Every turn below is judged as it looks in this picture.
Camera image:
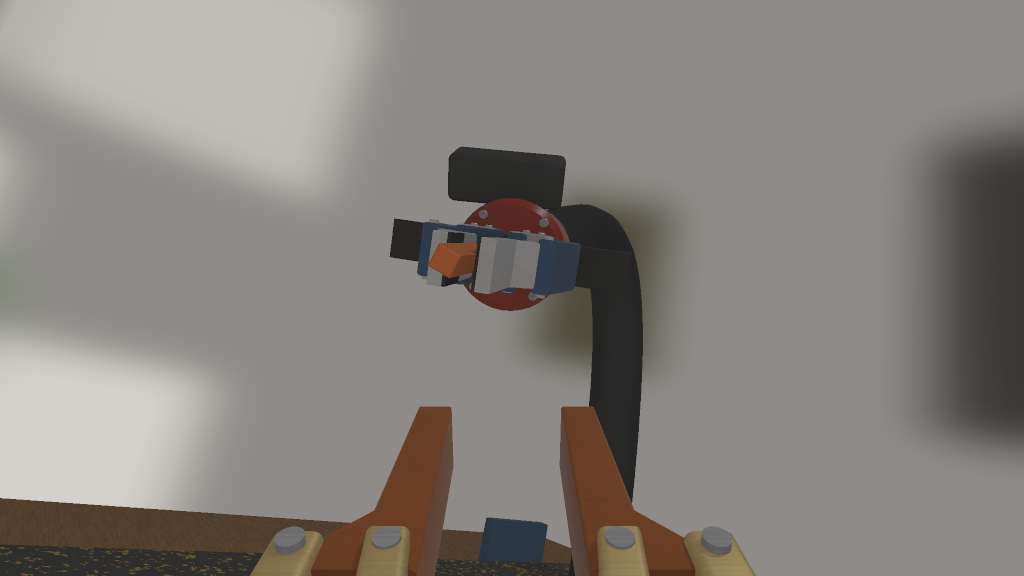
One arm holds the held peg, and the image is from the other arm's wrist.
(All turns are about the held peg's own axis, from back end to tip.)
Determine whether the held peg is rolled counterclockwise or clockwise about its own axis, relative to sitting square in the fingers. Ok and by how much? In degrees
21 degrees clockwise
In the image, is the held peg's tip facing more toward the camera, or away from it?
toward
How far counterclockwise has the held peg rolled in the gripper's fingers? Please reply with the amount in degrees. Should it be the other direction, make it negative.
-21
